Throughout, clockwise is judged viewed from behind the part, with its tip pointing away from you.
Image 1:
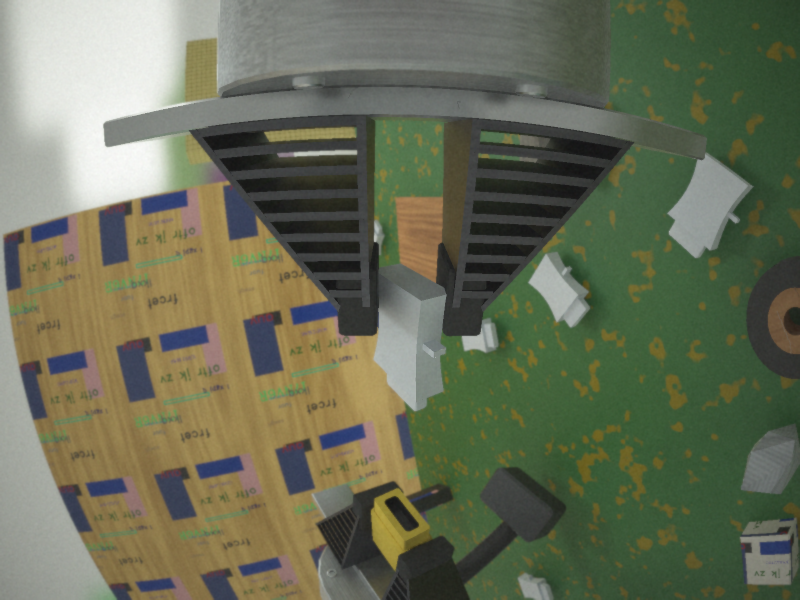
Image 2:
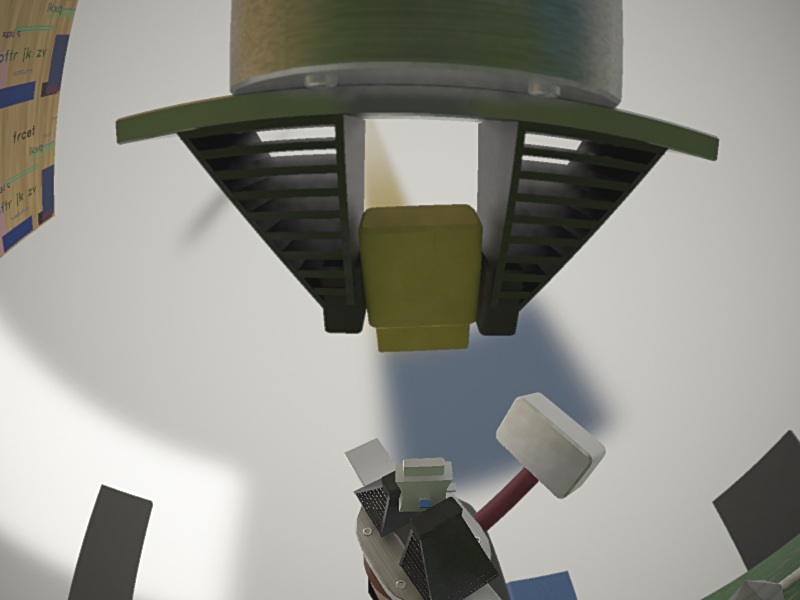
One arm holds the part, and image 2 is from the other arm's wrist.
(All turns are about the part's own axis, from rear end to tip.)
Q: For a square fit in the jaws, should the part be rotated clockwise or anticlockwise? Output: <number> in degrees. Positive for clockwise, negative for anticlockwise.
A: 31
